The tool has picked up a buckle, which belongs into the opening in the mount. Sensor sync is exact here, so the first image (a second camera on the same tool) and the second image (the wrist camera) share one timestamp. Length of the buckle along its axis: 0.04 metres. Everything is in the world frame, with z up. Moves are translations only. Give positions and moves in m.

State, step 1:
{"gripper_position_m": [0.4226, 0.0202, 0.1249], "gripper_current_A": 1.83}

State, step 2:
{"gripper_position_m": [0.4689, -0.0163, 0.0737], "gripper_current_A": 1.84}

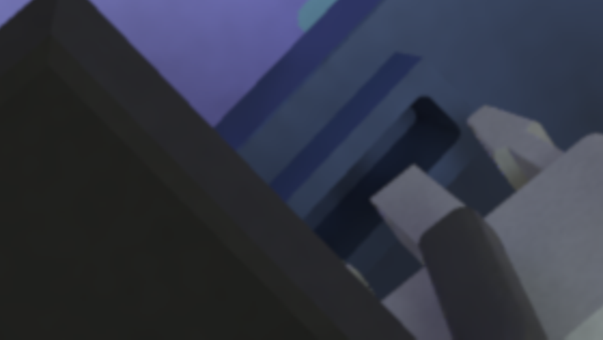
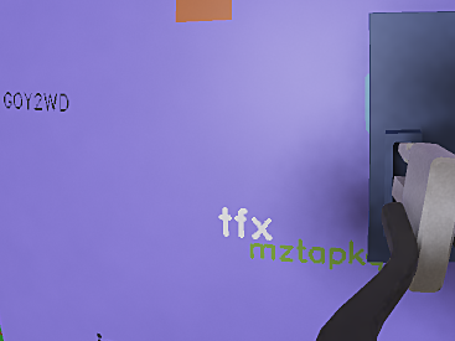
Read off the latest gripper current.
1.84 A

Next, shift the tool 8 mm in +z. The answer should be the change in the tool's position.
[0.0000, 0.0000, 0.0080]
